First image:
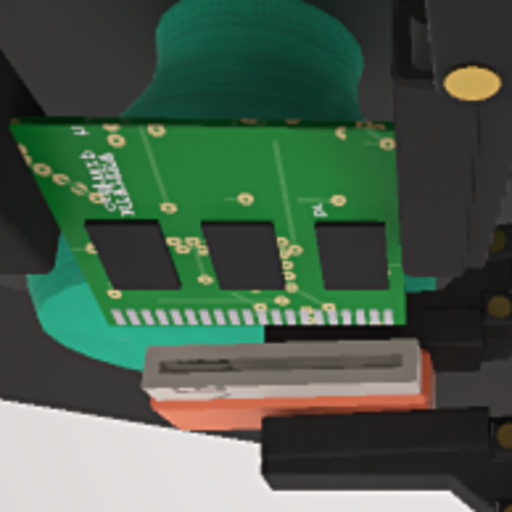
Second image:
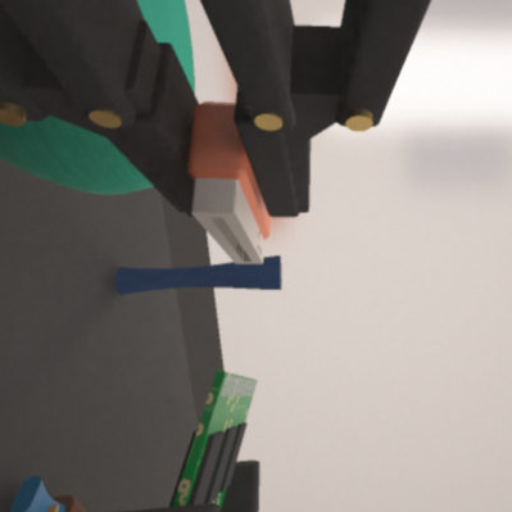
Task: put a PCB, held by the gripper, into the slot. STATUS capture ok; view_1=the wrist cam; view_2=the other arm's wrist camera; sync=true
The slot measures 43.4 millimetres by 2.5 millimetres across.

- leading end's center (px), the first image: (260, 321)
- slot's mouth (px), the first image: (280, 363)
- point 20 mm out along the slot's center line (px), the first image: (251, 321)
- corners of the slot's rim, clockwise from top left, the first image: (160, 360), (402, 354), (401, 367), (158, 373)
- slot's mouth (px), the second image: (235, 243)
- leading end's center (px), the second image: (241, 375)
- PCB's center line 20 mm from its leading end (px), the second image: (209, 480)
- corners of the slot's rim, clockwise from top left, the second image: (209, 217), (222, 217), (252, 261), (243, 261)
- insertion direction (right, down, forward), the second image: [-0.01, -0.96, 0.29]
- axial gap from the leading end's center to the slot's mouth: 30 mm
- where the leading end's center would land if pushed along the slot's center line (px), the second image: (250, 239)
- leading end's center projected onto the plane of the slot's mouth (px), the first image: (304, 385)

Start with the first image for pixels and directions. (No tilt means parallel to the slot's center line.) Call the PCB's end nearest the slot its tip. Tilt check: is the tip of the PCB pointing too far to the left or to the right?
left

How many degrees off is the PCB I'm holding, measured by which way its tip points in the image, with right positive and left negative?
-4°

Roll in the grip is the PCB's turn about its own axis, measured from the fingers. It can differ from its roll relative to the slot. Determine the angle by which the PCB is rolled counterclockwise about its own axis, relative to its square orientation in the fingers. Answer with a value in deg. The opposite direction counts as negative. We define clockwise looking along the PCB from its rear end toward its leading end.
0

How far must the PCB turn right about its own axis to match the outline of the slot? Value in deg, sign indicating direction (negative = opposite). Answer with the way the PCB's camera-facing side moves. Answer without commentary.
-1

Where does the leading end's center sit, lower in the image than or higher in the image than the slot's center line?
lower

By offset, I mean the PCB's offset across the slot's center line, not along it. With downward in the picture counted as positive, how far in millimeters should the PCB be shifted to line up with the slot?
-4 mm

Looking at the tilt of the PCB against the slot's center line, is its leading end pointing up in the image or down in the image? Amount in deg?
down, 13°
